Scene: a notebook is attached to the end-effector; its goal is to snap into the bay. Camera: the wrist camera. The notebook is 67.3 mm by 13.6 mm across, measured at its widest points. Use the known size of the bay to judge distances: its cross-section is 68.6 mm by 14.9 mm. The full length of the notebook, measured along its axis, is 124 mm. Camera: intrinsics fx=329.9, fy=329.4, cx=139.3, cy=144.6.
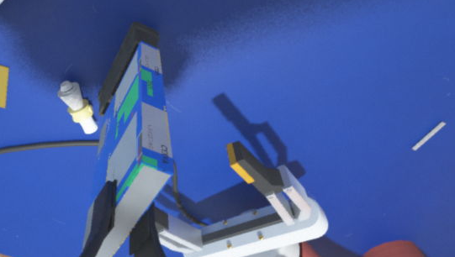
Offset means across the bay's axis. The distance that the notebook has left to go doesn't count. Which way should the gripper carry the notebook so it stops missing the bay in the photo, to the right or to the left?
It should carry it to the left.

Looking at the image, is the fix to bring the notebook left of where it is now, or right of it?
The fix is to bring it left.

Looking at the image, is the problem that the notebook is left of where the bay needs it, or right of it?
It's right of it.

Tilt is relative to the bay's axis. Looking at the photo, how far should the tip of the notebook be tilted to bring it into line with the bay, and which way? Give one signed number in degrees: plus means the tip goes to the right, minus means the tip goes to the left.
-1.7°

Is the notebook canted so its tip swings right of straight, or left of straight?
Right

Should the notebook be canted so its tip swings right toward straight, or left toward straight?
Left

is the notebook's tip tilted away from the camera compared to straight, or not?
yes

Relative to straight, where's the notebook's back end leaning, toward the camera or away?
It's leaning toward the camera.

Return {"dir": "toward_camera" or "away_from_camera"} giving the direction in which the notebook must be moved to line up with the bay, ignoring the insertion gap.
{"dir": "away_from_camera"}

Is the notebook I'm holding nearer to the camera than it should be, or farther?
It's nearer than it should be.
